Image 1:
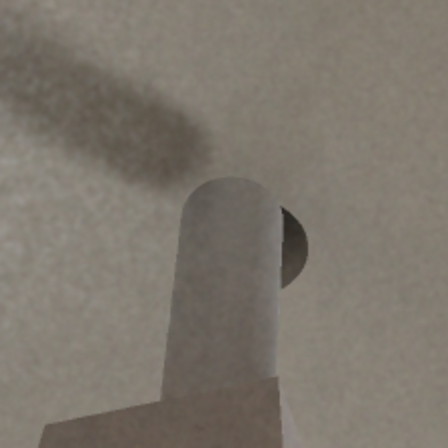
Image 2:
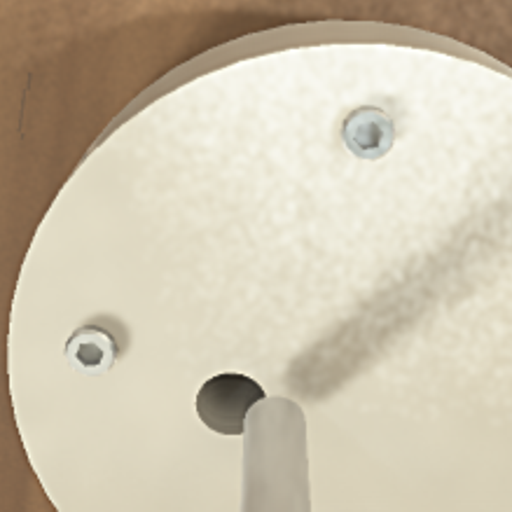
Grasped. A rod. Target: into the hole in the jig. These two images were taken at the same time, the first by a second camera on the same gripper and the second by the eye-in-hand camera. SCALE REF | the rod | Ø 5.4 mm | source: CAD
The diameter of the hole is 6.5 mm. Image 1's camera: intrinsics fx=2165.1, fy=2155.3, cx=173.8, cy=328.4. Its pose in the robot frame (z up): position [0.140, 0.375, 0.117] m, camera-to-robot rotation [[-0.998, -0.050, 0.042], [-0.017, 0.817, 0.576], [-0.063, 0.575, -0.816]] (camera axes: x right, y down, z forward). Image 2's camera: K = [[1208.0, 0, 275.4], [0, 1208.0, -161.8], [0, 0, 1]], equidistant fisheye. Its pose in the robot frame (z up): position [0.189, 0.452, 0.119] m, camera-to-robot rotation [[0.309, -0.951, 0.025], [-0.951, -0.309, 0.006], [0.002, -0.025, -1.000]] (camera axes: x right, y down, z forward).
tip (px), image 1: [232, 220]
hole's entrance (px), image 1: [249, 248]
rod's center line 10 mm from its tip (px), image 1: [223, 328]
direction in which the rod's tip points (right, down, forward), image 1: [0.06, -0.57, 0.82]
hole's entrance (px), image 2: [231, 404]
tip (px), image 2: [275, 422]
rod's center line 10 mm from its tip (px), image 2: [275, 475]
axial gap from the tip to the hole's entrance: 3.3 mm
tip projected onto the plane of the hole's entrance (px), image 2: [275, 407]
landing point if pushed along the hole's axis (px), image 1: [234, 188]

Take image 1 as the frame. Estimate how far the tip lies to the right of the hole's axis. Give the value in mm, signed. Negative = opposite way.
-1.0

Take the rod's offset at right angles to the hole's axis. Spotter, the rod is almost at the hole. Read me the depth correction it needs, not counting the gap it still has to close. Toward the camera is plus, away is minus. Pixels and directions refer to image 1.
-3.8 mm

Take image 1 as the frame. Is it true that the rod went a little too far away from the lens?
No

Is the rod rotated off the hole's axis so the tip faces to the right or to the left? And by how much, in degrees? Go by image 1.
0°

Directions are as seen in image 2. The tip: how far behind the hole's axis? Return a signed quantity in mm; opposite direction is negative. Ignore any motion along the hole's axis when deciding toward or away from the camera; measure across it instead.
0.1
